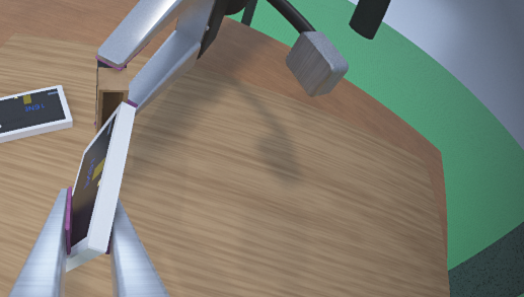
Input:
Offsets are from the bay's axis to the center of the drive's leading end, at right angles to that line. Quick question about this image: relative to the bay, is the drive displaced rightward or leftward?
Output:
It's displaced leftward.

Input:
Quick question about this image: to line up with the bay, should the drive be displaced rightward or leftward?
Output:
It should be displaced rightward.

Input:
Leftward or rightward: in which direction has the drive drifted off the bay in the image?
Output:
Leftward

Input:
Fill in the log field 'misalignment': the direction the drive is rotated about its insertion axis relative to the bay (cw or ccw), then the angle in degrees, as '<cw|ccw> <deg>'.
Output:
cw 21

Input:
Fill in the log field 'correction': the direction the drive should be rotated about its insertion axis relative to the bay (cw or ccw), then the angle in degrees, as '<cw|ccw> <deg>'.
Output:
ccw 21

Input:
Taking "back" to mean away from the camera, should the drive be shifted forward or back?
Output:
forward

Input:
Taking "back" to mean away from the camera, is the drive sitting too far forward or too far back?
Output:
too far back

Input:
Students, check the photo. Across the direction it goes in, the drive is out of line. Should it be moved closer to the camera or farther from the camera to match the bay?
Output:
Closer

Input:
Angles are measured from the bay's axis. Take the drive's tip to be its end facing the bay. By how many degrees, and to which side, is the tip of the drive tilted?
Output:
13° to the right

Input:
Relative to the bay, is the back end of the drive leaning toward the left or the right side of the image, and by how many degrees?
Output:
Toward the left side, 13 degrees

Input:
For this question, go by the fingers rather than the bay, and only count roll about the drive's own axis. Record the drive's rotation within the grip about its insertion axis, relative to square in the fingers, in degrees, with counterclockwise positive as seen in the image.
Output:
-22°

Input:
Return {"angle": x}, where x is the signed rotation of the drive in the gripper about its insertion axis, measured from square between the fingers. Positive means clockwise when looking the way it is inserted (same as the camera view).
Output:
{"angle": 22}

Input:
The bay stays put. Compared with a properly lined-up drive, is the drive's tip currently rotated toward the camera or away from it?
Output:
The tip is rotated 7° away from the camera.

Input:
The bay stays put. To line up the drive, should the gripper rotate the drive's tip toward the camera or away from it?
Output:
Rotate the tip 7° toward the camera.
